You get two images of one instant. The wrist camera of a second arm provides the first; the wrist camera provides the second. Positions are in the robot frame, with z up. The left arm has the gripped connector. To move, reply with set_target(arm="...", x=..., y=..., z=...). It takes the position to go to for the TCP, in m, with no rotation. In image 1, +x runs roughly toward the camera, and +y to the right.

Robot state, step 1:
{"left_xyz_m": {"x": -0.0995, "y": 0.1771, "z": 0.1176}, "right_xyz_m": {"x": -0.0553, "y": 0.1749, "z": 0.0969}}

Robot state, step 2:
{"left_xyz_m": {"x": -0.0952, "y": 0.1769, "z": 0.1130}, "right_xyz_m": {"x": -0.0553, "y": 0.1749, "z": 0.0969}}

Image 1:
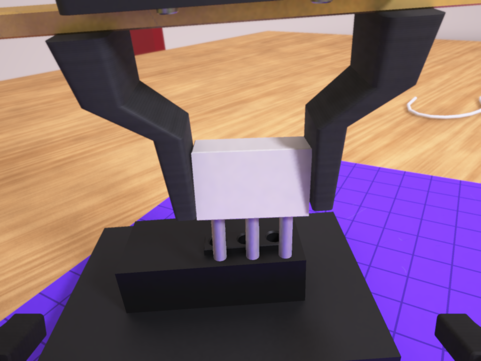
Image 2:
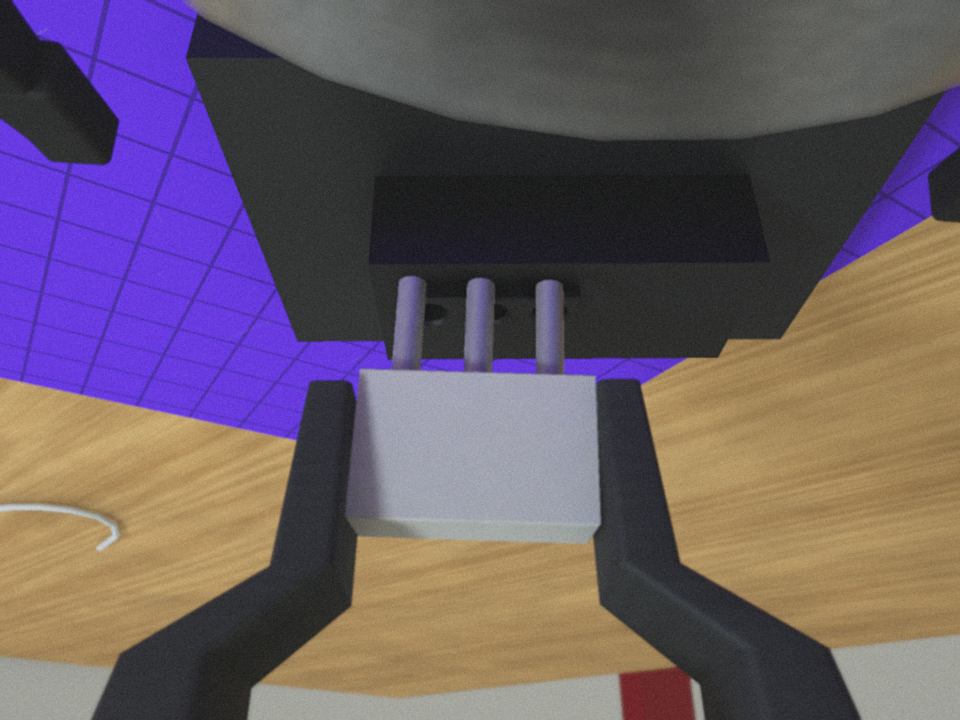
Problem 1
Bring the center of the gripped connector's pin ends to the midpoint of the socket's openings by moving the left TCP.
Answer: set_target(arm="left", x=-0.1133, y=0.1729, z=0.1073)

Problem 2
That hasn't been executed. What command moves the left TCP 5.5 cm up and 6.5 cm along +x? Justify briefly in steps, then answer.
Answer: Now at {"x": -0.0952, "y": 0.1769, "z": 0.1130}
Move by {"x": 0.0650, "y": 0.0000, "z": 0.0550}
x: -0.0952 + 0.0650 = -0.0302
y: 0.1769 + 0.0000 = 0.1769
z: 0.1130 + 0.0550 = 0.1680
Answer: set_target(arm="left", x=-0.0302, y=0.1769, z=0.1680)
